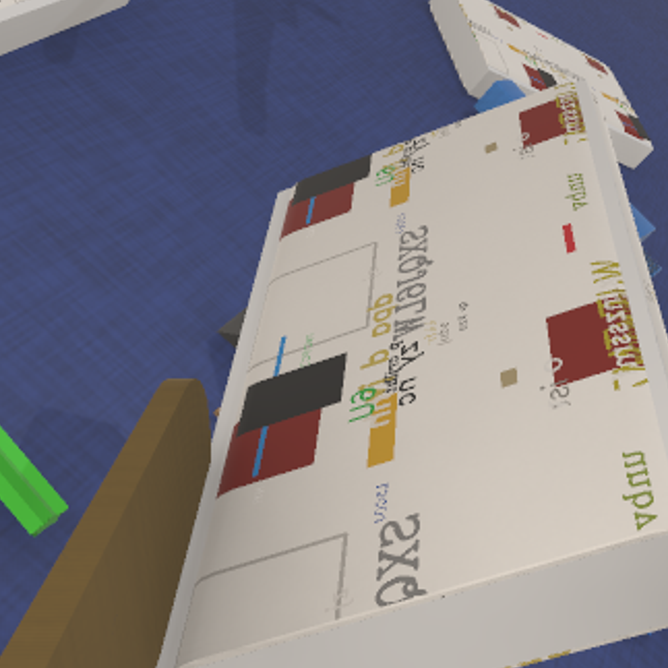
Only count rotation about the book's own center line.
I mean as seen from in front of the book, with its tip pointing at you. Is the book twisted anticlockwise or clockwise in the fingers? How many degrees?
Clockwise, 23.2 deg
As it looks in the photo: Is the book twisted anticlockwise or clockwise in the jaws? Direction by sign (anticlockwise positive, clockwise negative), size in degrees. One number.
23.2
